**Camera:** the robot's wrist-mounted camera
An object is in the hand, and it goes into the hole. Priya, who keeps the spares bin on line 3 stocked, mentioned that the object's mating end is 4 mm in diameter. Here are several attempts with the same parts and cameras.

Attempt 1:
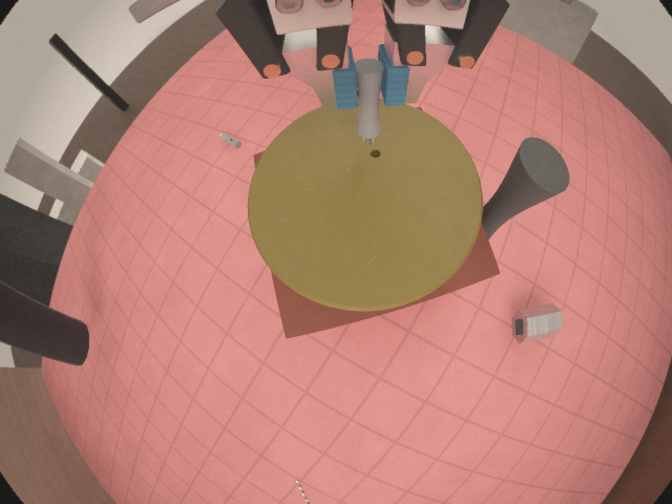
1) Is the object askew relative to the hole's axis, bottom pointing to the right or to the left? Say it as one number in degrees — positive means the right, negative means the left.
-3
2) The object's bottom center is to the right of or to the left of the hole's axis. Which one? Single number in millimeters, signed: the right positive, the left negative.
-2.7
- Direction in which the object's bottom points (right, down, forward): [0.09, 0.26, 0.96]

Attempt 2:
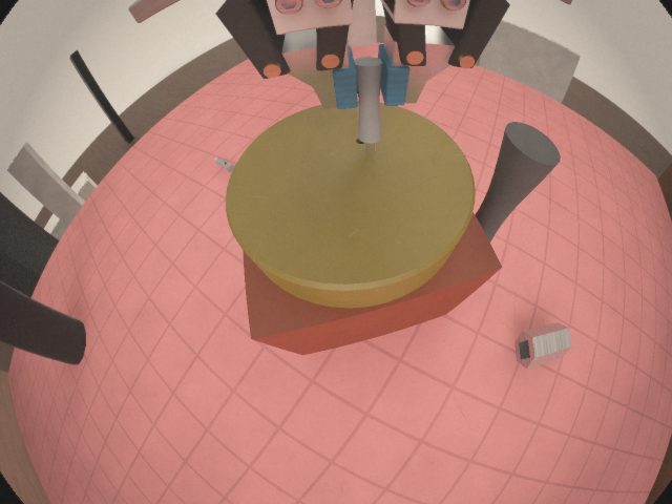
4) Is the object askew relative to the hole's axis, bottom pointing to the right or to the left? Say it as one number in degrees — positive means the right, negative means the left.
0
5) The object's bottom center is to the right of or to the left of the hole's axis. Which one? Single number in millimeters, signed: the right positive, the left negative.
3.6
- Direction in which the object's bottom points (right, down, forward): [0.10, 0.46, 0.88]

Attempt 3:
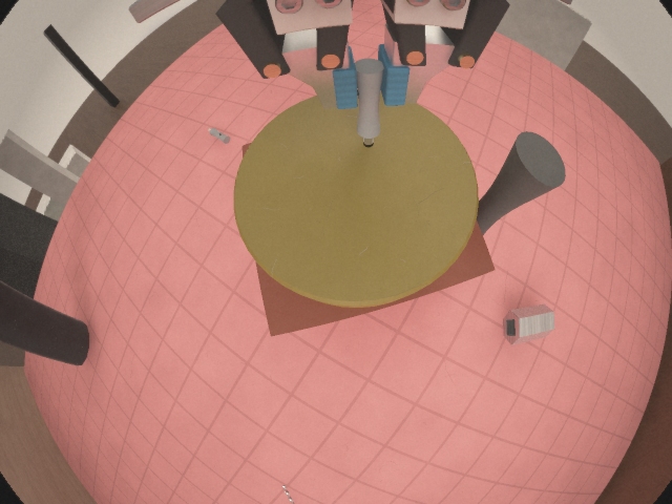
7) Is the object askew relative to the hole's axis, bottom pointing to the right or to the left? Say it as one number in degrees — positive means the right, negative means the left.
0
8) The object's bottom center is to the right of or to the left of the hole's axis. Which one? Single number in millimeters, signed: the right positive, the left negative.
0.0
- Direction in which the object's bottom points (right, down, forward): [0.09, 0.26, 0.96]

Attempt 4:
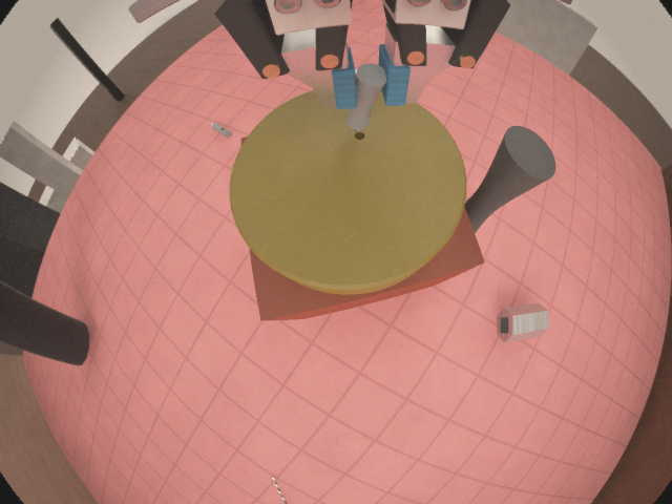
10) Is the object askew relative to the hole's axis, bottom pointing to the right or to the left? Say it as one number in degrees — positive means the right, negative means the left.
-9
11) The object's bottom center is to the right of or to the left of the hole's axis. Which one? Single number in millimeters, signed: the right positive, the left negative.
-1.7
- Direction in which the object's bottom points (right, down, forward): [-0.07, -0.03, 1.00]

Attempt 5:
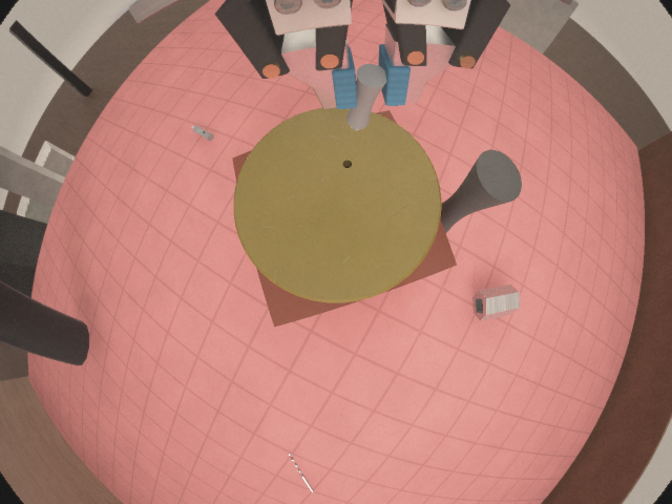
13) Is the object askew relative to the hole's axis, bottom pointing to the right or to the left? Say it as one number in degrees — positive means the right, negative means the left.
-6
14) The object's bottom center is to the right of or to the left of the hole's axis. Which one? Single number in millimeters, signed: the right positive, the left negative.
3.0
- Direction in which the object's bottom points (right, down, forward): [-0.07, -0.04, 1.00]

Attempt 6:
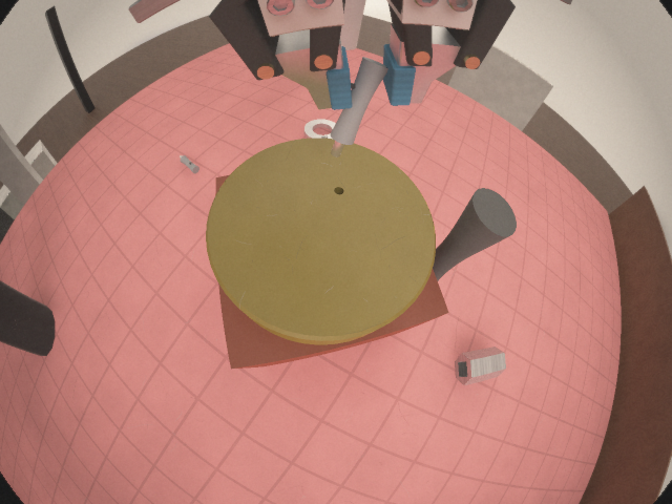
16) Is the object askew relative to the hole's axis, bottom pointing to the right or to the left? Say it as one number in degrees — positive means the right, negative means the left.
-11
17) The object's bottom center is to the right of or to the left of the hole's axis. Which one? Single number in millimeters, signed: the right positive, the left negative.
-4.2
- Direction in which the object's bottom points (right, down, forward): [-0.34, 0.58, 0.74]
